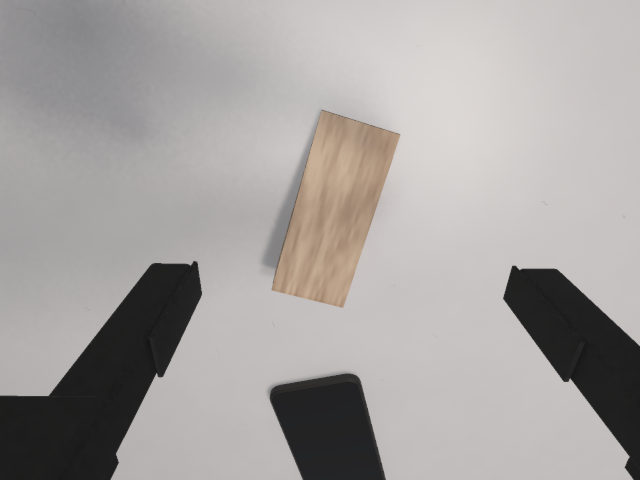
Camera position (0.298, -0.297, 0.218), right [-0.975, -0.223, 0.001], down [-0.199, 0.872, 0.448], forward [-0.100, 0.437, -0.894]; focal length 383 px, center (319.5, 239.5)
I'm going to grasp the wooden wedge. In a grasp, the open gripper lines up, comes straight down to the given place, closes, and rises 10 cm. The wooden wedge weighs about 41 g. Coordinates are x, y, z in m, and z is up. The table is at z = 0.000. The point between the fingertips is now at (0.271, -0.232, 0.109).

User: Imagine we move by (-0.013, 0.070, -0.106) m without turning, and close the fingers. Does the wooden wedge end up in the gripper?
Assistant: No

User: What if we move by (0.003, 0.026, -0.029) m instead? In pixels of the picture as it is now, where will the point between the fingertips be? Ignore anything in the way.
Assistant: (327, 291)

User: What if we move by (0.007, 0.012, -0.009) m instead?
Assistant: (324, 290)
